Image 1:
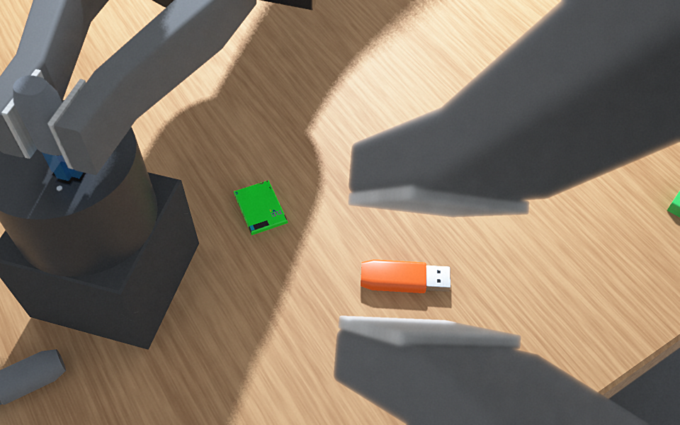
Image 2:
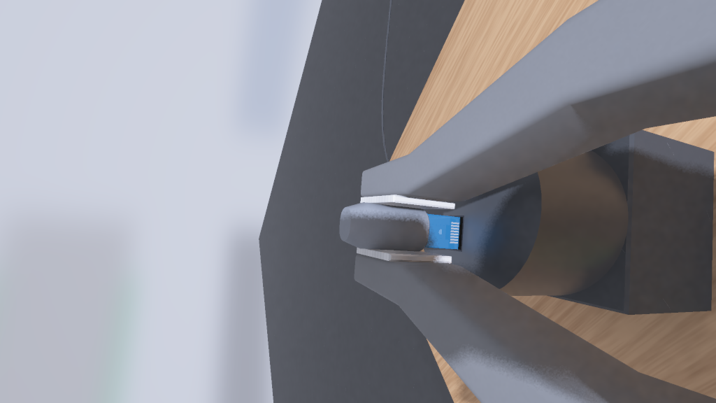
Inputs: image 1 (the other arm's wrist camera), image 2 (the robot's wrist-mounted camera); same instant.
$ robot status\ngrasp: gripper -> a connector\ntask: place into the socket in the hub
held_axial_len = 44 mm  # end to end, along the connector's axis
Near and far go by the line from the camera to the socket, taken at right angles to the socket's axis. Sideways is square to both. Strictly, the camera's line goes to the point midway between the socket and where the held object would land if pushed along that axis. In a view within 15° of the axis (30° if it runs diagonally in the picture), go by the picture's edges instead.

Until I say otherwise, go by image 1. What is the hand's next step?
It's lined up and straight, so slide it straight in.
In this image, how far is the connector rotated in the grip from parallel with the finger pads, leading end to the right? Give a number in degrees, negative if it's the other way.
0
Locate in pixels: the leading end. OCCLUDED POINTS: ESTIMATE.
(70, 169)
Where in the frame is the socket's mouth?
(70, 171)
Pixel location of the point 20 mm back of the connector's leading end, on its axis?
(53, 133)
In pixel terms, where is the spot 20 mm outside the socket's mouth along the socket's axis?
(53, 136)
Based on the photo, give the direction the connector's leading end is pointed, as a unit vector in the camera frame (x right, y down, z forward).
[-0.01, 0.58, 0.81]
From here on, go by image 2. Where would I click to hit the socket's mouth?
(455, 233)
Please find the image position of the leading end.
(453, 232)
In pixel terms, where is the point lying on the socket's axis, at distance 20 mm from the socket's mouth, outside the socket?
(410, 229)
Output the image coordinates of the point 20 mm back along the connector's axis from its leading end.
(407, 229)
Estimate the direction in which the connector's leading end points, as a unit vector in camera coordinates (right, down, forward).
[0.90, 0.10, 0.41]
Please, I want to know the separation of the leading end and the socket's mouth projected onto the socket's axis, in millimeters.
1.2
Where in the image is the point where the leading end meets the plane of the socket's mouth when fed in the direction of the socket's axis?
(456, 233)
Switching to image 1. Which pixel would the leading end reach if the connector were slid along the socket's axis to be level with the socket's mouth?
(70, 171)
